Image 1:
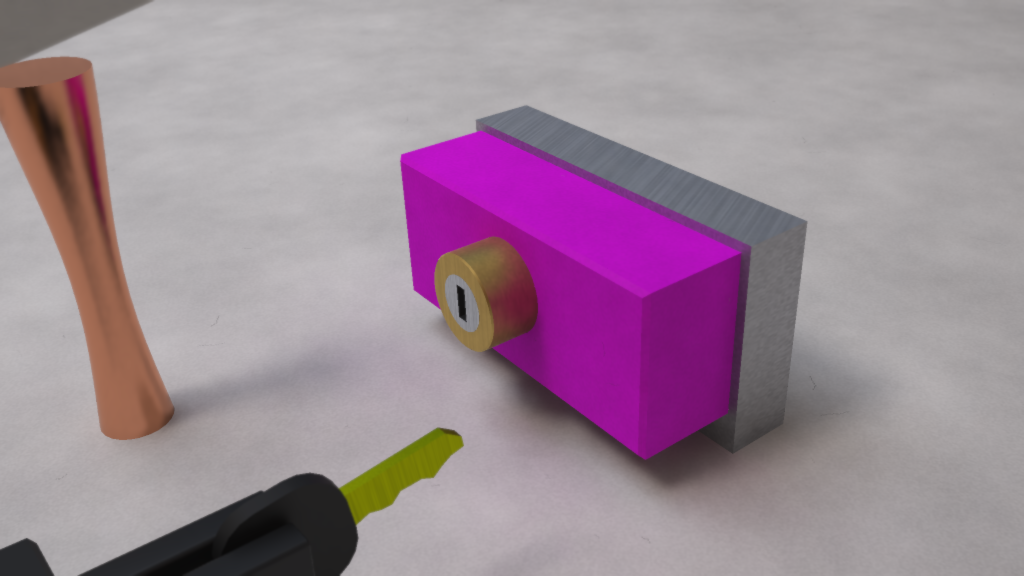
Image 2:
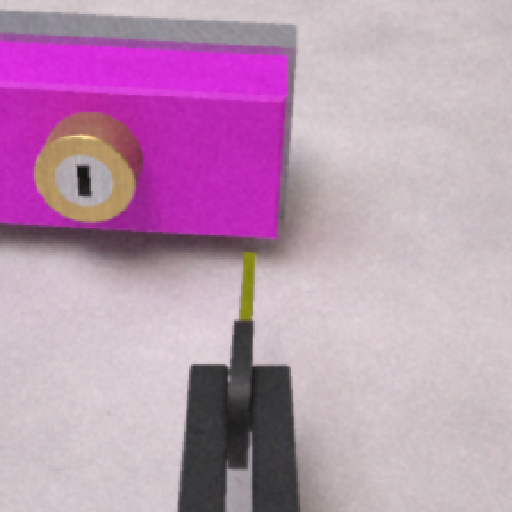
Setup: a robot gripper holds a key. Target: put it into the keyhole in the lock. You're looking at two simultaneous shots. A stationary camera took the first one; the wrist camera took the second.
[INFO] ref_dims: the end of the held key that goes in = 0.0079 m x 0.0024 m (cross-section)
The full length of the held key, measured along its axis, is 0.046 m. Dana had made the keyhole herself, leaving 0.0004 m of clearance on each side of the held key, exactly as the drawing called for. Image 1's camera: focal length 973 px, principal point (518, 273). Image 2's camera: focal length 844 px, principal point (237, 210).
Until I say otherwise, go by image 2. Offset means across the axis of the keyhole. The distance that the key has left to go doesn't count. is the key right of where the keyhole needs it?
yes

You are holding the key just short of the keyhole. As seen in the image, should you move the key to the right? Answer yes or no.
No

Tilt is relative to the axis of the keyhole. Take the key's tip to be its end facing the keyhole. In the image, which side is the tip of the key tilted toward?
Left

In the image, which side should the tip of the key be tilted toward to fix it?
Right

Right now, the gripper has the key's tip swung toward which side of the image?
Left

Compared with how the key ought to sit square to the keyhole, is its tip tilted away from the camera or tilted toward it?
Toward it
